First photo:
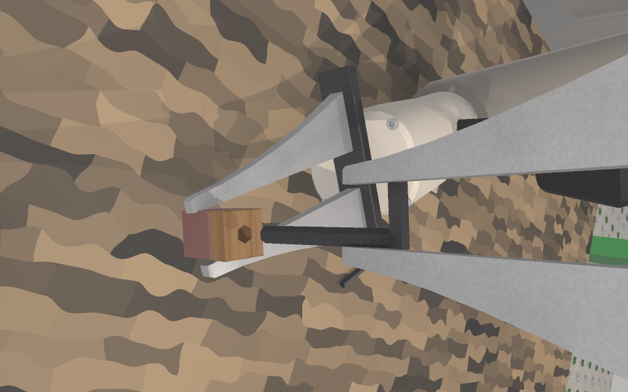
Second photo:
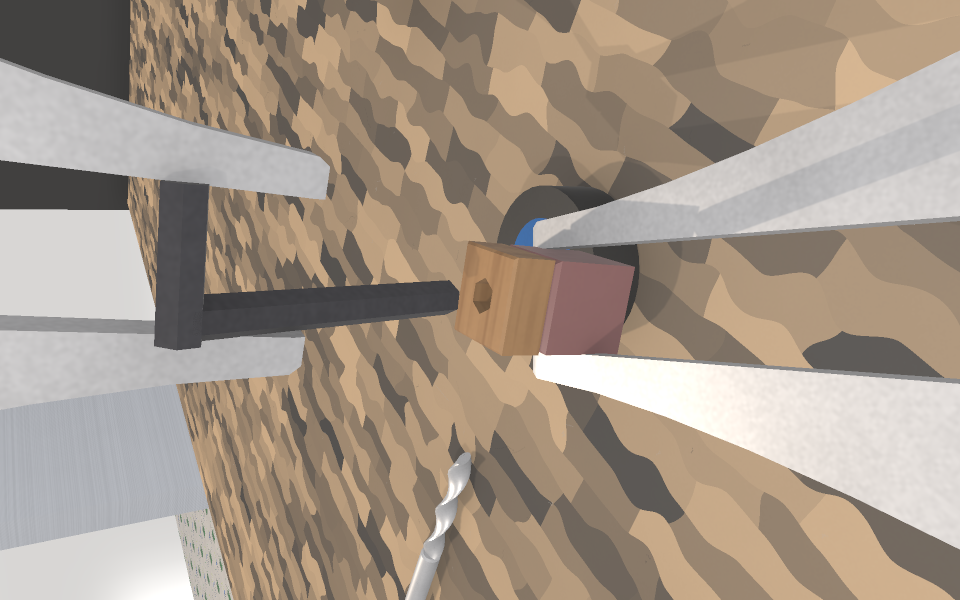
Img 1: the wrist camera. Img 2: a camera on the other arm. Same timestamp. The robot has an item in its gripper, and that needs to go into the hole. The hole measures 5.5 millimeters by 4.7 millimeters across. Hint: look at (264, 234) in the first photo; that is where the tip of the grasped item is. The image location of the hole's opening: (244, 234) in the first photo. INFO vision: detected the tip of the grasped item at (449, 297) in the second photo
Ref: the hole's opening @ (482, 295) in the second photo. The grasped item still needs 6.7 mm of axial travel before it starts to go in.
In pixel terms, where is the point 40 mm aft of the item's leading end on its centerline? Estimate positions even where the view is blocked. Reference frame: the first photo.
(404, 238)

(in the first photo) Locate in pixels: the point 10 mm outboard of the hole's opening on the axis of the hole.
(267, 235)

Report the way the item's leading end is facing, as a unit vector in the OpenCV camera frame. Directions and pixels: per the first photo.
[-0.88, 0.01, 0.48]

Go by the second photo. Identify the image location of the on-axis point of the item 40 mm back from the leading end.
(168, 320)

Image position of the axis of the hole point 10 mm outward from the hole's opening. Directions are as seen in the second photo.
(422, 293)

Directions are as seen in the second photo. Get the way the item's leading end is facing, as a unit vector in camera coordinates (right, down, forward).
[0.66, -0.06, 0.75]

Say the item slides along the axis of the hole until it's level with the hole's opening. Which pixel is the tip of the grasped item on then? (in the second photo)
(488, 298)

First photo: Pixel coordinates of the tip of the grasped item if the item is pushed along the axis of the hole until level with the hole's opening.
(249, 233)

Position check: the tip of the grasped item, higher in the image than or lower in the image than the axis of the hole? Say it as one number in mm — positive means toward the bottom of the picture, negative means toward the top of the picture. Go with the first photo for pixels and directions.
-0.2

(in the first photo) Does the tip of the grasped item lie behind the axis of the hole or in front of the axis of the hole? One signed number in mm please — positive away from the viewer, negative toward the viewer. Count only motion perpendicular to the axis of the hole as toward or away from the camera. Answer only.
1.7

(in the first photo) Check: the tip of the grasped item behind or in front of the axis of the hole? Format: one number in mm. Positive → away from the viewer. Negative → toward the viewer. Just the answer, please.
1.7

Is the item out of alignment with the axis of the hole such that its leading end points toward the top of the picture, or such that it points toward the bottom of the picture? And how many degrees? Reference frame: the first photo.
down, 1.0°

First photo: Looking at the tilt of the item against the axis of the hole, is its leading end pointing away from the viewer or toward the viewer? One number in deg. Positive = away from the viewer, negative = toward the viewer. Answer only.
-16.5
